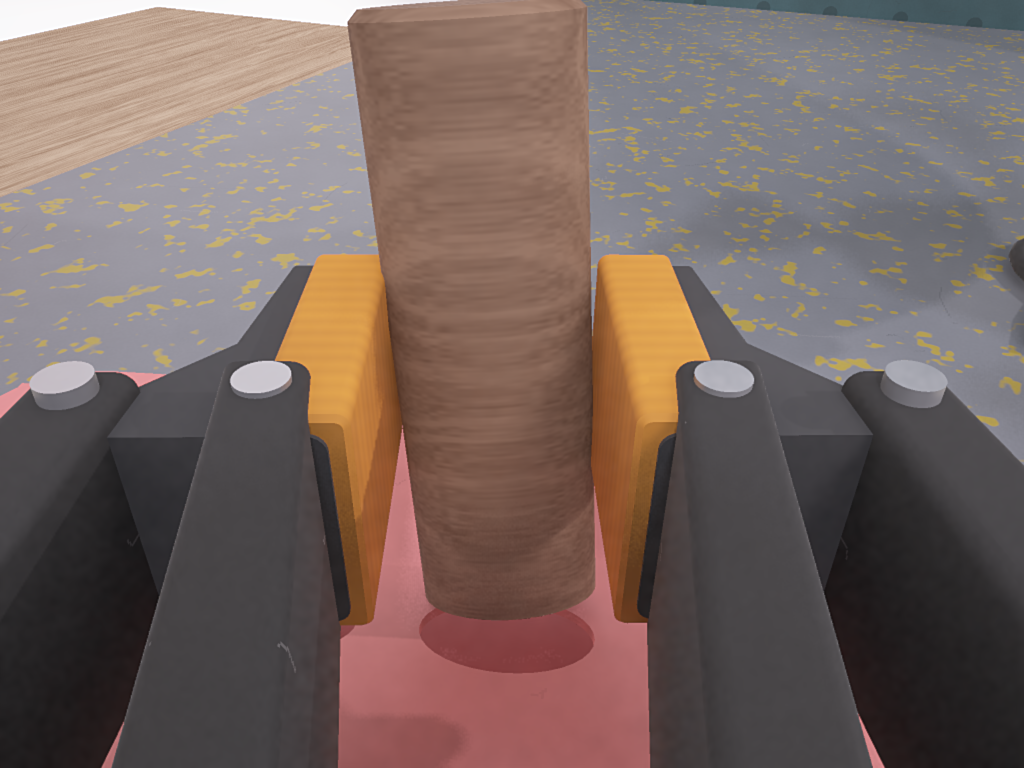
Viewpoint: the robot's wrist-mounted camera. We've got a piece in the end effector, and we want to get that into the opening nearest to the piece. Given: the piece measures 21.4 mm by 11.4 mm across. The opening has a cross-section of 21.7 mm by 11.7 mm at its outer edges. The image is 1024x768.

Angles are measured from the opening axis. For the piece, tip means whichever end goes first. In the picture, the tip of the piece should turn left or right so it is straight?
left

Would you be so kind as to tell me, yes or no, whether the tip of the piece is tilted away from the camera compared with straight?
No

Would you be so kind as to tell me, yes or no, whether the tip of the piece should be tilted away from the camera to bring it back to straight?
Yes

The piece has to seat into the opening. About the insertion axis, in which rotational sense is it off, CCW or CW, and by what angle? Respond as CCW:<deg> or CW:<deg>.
CCW:6.1

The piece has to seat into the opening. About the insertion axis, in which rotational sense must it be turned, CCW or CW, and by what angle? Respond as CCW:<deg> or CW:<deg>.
CW:6.1

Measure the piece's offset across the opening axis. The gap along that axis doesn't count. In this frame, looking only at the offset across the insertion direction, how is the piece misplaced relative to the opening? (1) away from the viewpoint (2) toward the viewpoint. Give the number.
1

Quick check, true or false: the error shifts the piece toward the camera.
False

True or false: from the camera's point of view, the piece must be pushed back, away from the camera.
False
